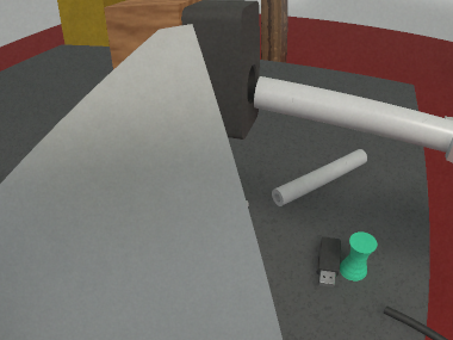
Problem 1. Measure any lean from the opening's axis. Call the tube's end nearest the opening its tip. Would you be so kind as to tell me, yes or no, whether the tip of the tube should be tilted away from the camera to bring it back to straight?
Yes
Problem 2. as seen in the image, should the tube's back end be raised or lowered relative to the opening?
it should be raised.
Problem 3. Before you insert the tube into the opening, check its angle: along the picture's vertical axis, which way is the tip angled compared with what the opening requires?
Up
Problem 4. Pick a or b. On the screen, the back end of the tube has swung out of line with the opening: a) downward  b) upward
a
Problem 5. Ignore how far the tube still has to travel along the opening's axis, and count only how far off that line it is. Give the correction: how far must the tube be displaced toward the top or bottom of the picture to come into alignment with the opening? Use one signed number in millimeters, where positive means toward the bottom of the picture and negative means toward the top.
-4.0 mm
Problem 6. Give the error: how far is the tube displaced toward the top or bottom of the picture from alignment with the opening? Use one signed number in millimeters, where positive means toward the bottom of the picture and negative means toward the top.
+4.0 mm
